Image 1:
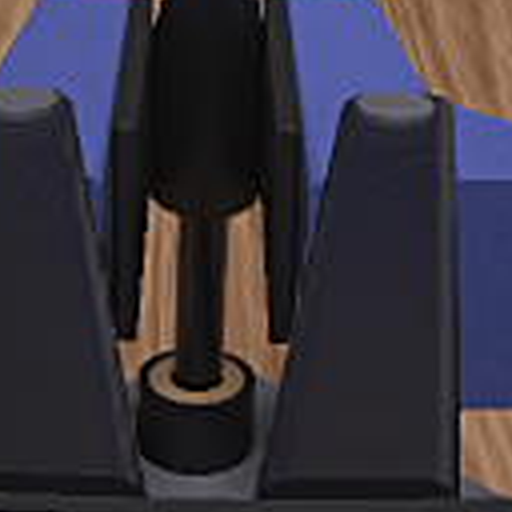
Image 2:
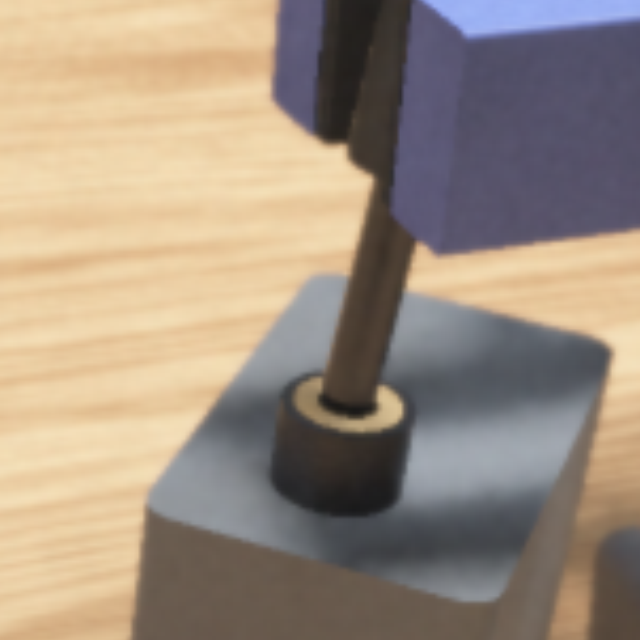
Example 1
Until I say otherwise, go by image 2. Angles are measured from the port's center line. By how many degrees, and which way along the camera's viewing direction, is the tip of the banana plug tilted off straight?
3.3° toward the camera
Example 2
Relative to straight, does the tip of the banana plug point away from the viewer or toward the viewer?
toward
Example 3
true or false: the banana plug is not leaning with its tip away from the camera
true
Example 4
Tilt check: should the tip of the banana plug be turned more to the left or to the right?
right
